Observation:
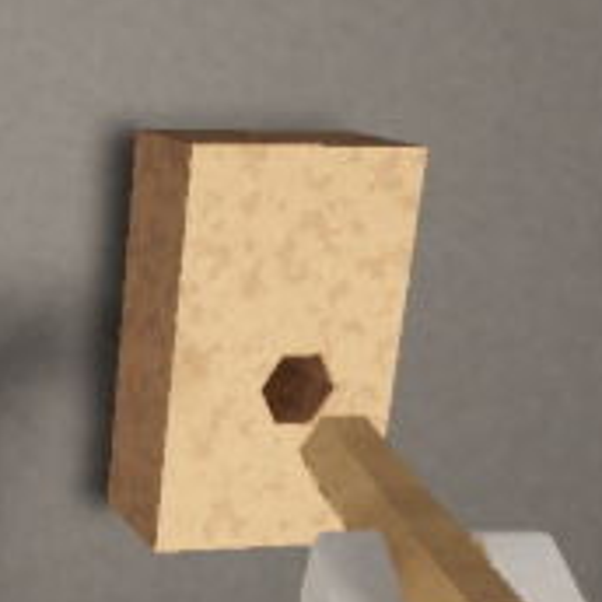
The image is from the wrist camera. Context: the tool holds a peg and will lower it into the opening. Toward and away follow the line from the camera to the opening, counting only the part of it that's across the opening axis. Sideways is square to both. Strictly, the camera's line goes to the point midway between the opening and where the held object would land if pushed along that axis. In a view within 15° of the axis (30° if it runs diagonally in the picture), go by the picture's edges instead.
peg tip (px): [338, 448]
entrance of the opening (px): [298, 389]
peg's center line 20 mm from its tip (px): [391, 518]
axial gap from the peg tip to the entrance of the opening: 34 mm
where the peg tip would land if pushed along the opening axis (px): [211, 370]
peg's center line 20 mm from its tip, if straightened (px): [437, 509]
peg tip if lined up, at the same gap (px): [439, 469]

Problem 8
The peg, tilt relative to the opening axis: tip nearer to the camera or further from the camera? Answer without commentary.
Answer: further

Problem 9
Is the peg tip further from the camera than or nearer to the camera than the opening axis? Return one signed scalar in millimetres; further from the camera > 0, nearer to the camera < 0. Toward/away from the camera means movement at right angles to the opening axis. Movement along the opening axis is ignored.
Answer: -12

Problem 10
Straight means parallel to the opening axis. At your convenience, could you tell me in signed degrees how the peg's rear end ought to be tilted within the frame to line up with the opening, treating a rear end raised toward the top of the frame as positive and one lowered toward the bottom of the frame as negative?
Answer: +8°

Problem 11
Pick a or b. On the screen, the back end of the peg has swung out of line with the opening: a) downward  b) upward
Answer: a
